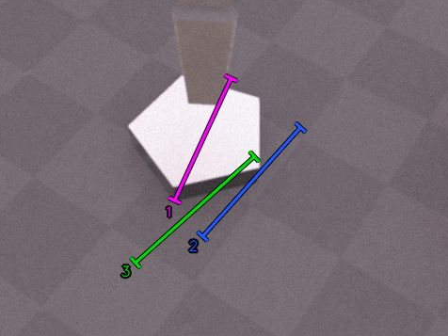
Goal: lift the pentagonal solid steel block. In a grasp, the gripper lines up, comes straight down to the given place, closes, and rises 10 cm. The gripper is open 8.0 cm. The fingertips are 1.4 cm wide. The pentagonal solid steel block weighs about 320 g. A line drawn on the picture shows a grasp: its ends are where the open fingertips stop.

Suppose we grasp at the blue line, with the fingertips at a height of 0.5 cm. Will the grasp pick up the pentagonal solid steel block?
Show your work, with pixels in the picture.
Open fingertips: (202, 236) and (300, 127)
Way in: clear.
The fingers overlap it by 0.9 cm from their tips.
They meet a corner or a slope.
That's too steep for friction to hold.
Answer: No
